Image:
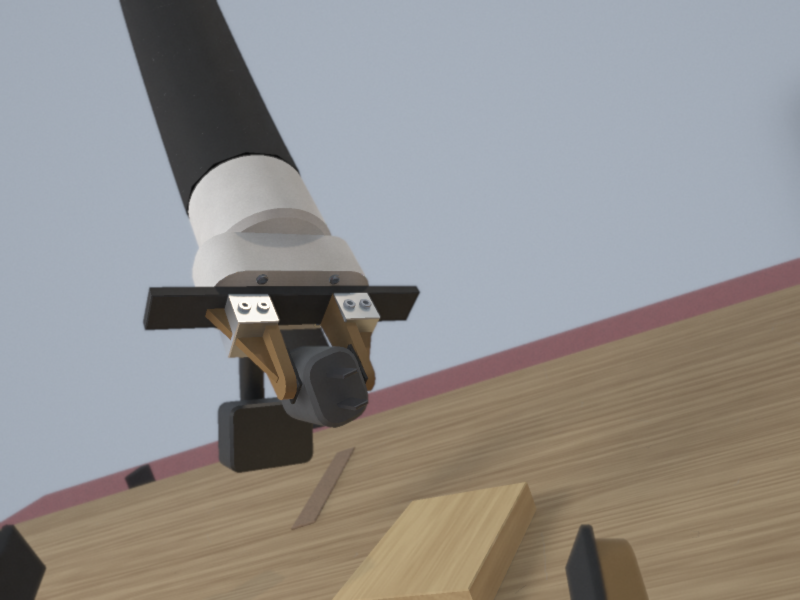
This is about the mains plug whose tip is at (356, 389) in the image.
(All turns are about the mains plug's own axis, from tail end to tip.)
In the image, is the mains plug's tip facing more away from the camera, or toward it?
Toward
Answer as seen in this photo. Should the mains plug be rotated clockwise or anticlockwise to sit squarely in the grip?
Clockwise
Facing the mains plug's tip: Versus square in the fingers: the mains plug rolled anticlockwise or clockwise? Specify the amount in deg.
18.9 degrees anticlockwise
